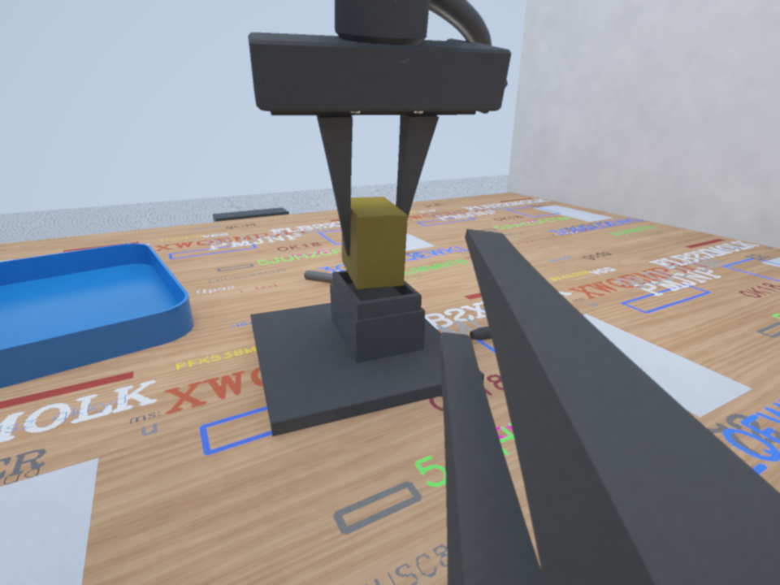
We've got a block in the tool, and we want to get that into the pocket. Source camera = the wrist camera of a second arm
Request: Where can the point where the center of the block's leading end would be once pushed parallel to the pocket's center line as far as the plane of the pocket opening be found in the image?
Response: [371, 278]

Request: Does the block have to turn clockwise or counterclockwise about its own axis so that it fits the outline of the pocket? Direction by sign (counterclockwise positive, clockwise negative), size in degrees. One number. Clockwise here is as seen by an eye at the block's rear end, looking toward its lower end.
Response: 4

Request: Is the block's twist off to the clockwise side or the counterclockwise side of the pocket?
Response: clockwise

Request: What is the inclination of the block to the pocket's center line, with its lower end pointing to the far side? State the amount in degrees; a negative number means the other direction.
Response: 3

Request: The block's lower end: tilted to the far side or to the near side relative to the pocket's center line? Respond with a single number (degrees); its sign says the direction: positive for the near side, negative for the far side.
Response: -3

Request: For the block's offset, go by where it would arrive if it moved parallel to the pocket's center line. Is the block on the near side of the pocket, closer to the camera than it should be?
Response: No

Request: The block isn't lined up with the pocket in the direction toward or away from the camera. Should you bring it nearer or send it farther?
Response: Nearer

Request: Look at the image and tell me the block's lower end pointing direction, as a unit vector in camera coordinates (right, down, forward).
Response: [-0.04, 0.91, 0.42]

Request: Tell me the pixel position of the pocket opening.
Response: [374, 282]

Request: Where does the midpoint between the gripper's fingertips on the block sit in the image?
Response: [372, 251]

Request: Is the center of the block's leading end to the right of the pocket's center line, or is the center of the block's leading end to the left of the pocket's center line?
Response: Left

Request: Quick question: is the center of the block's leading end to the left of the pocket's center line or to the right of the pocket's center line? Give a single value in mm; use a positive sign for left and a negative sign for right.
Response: 1.9

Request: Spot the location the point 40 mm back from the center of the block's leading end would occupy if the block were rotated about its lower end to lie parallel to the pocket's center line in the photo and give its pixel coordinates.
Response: [370, 215]

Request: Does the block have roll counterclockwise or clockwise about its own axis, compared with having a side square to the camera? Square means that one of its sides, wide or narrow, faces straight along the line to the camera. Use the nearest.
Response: Counterclockwise

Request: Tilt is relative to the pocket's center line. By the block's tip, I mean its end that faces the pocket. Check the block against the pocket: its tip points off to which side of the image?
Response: Left

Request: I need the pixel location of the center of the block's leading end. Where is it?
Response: [371, 273]

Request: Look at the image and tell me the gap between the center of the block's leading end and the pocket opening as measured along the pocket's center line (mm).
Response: 4.0 mm

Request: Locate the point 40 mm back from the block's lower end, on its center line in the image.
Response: [372, 216]

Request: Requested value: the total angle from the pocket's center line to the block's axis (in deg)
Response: 3°
